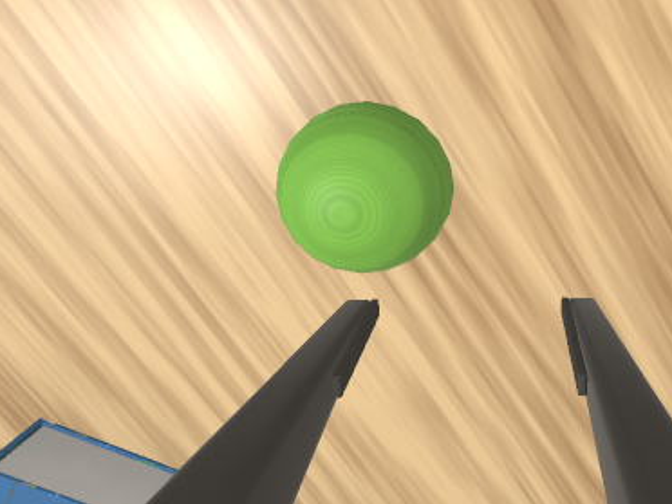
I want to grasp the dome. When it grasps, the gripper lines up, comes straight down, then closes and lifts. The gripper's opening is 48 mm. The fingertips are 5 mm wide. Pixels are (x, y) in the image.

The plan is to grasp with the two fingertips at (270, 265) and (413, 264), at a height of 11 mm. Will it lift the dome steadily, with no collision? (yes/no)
no
